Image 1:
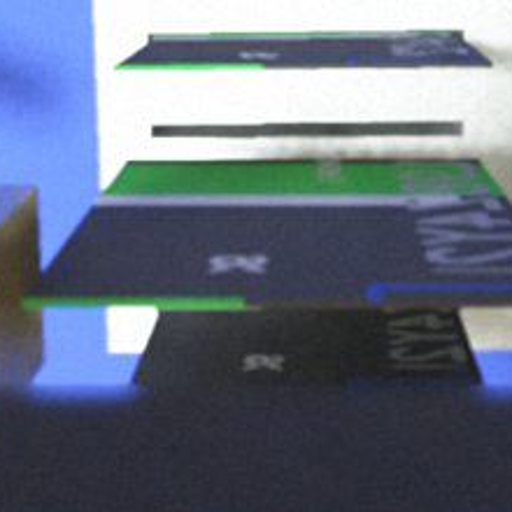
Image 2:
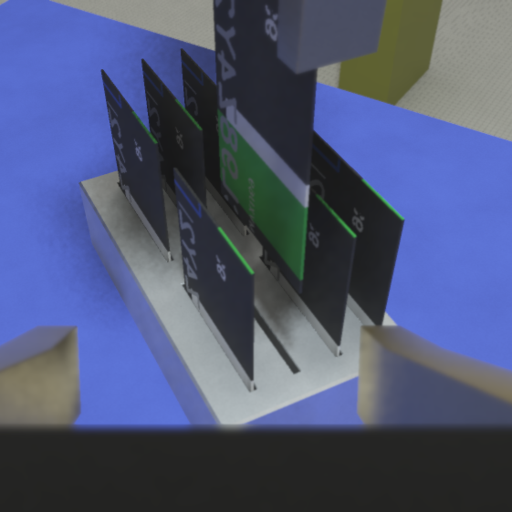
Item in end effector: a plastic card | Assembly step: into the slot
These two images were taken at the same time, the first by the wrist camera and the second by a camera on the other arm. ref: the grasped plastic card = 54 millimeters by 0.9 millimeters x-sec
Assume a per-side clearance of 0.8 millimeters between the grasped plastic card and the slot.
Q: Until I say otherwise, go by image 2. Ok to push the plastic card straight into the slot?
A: Yes. It's lined up and straight, so guide it straight in.
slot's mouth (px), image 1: [306, 129]
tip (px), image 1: [302, 160]
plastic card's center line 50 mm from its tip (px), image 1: [302, 227]
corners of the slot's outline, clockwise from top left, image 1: [150, 124], [462, 121], [462, 135], [151, 138]
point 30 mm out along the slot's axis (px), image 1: [304, 156]
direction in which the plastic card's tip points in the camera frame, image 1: [0.00, -0.21, 0.98]
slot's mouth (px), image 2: [258, 317]
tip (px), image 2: [258, 239]
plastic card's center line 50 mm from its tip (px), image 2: [259, 92]
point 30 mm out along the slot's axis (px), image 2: [259, 254]
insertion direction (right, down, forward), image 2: [0.03, 0.64, 0.76]
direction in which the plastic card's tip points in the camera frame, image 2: [0.04, 0.65, 0.76]
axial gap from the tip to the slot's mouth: 36 mm
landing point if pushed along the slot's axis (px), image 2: [257, 318]
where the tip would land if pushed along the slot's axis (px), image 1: [304, 127]
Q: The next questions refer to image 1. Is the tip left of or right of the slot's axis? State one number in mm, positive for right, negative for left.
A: 0
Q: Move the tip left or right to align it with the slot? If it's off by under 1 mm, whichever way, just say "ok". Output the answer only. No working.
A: ok
